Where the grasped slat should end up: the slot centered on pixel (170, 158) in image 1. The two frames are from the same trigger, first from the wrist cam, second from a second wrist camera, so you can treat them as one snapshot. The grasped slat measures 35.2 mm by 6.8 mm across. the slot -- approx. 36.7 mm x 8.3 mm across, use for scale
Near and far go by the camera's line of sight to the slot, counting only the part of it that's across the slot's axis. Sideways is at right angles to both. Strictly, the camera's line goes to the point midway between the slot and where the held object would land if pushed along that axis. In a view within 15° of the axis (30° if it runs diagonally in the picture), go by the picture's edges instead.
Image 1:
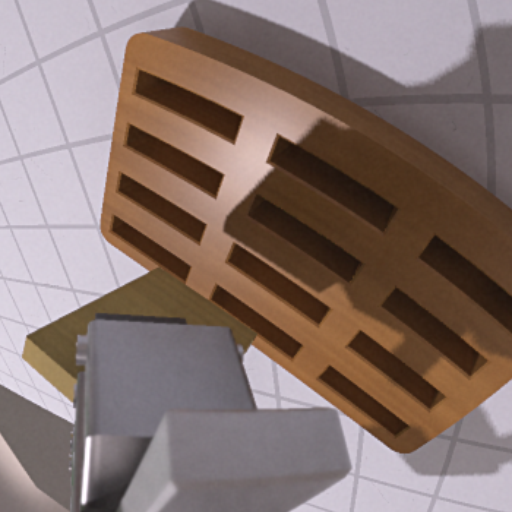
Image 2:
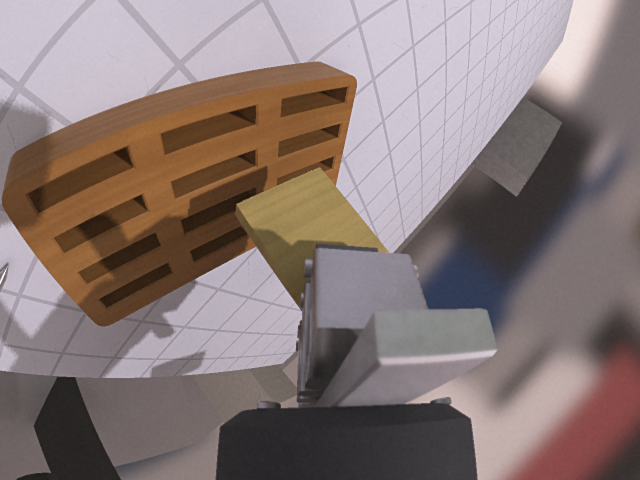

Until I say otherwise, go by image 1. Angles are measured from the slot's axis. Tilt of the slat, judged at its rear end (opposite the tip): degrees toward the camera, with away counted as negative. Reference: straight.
14°

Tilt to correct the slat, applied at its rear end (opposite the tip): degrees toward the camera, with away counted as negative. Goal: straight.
-14°

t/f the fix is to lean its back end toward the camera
false

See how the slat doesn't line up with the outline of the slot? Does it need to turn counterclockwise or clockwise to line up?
clockwise

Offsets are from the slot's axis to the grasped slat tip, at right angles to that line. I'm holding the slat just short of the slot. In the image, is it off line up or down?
down

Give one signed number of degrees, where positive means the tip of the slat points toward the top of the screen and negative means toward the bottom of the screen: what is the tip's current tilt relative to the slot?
-7
